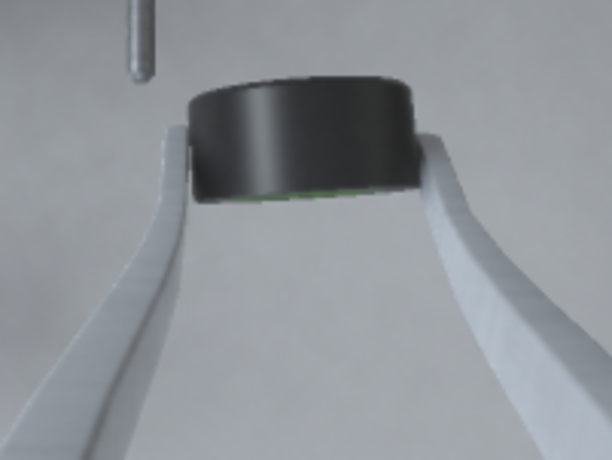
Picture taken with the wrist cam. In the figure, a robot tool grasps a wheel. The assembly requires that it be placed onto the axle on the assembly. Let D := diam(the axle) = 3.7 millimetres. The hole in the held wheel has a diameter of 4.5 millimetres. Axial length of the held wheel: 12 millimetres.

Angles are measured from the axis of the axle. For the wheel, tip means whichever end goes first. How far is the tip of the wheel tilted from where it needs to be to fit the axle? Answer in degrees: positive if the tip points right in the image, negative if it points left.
-3°
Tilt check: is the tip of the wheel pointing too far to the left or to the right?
left
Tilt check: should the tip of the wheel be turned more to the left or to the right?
right
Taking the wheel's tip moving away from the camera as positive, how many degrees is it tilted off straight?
-6°
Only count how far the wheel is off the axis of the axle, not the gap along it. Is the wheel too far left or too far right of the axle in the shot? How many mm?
Right, 19.2 mm
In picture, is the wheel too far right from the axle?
Yes
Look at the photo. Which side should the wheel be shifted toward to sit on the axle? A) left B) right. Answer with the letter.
A
